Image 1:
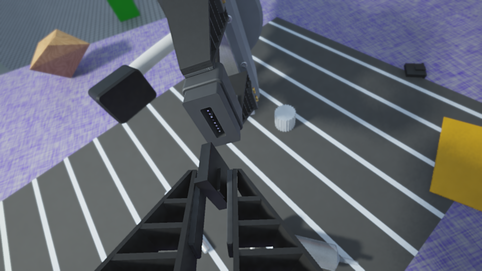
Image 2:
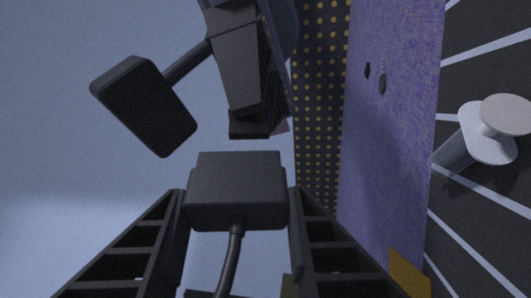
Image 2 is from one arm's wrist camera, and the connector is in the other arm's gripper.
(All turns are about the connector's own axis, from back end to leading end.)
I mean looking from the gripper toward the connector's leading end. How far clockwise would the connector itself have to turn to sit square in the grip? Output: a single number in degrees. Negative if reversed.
20

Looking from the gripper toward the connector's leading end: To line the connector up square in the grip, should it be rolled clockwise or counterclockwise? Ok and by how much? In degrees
clockwise, 20 degrees

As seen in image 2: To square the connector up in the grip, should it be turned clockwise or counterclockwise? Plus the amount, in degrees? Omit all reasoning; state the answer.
counterclockwise, 20 degrees

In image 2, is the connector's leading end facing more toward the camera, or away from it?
toward

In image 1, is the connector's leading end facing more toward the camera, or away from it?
away
